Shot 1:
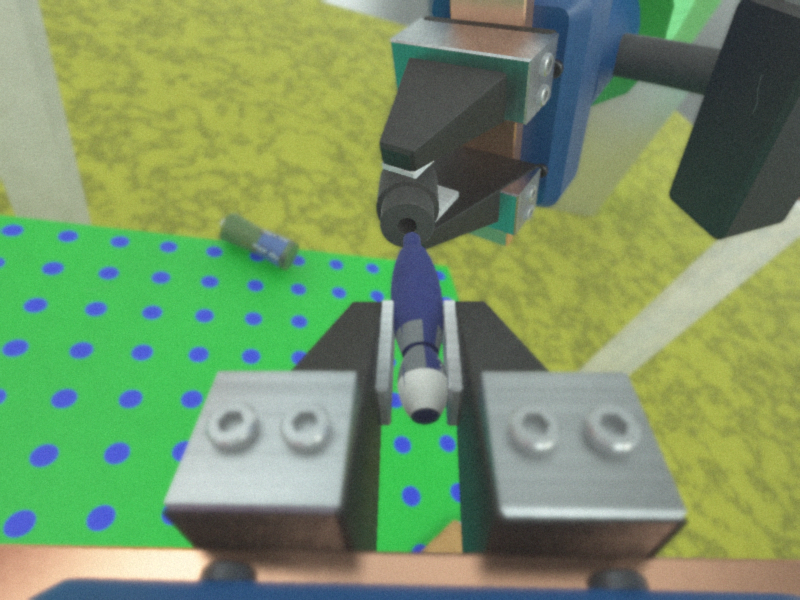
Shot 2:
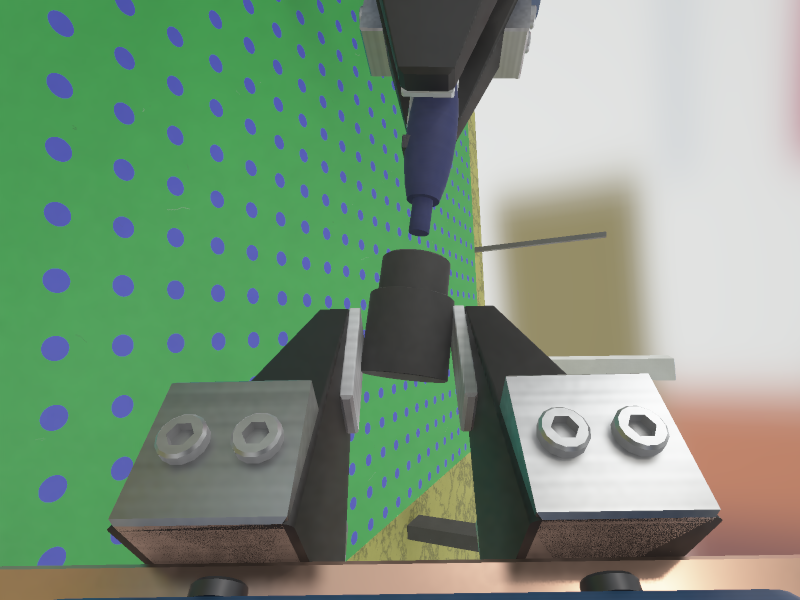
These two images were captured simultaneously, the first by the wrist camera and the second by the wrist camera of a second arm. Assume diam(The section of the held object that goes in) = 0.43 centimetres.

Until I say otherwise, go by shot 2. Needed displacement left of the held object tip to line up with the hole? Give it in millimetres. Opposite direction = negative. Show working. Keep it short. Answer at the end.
Leading end at (418,233), hole at (416,260)
Gap along the axis ≈ 5.6 mm
Pushed straight in, it lands at (415,258)
Its miss has a component of 0.9 px left
Scale that way ≈ 4.87 px/mm
Offset = 0.9 / 4.87 = 0.2 mm
=> -0.2

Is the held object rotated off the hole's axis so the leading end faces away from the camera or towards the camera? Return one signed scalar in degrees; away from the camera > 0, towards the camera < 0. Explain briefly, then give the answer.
Leading end at (418,233)
20 mm back along its center line: (430,145)
If it were straight, that would be at (428,147)
The difference has a component of 2.9 px towards the camera
At about 2.66 px/mm, that's 2.9 / 2.66 = 1.1 mm
Its rear end leans asin(1.1 / 20) = 3° that way, so its leading end points away from the camera
=> 3

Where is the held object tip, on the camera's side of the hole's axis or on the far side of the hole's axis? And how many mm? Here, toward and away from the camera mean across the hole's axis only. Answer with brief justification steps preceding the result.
Shot 2: leading end at (418,233), hole at (416,260)
Shot 1: leading end at (411,239), hole at (407,226)
Let g be the gap along the axis, d the offset away from shot 2's camera, and s the offset to the right in shot 2
s ≈ -0.2 mm
In shot 2 it looks 5.7 mm out along the axis: 0.95 g - 0.33 d = 5.7
In shot 1 it looks 1.2 mm across the axis (right is positive): -0.99 d - 0.16 s = 1.2
Solving: g = 5.6 mm, d = -1.2 mm
=> 1.2 mm to the camera's side
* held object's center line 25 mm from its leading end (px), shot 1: (416,306)
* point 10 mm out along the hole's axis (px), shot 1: (406,249)
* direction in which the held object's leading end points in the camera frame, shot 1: [-0.02, -0.66, 0.75]
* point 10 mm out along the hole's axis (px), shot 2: (421,216)
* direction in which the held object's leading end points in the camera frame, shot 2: [-0.13, 0.97, -0.18]
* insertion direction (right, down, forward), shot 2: [-0.12, 0.96, -0.24]
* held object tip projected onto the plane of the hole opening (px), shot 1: (411,226)
